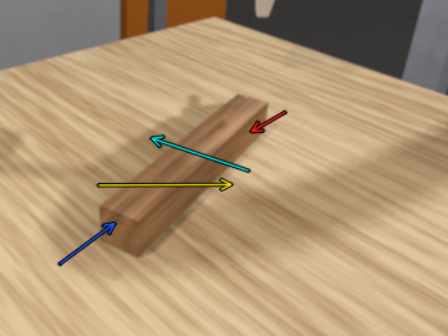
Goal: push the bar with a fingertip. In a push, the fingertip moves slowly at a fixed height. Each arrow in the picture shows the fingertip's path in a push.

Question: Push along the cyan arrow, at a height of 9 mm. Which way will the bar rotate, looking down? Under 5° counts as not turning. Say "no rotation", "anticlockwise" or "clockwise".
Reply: anticlockwise
